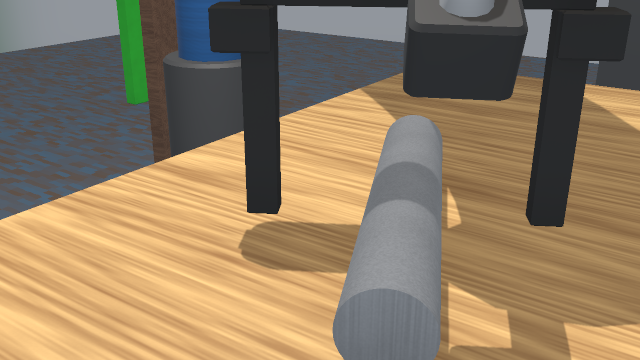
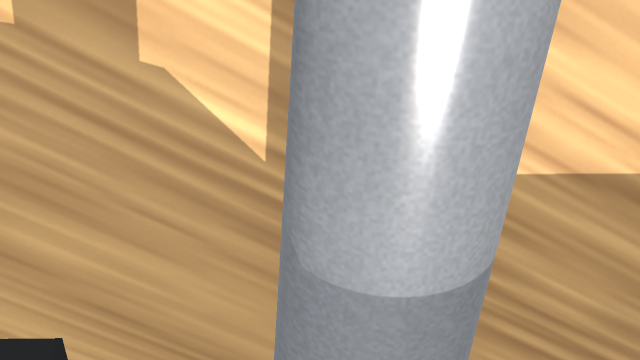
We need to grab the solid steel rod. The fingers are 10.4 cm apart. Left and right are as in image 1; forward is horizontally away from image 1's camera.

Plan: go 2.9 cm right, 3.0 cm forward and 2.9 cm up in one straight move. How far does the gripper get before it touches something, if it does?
All the way
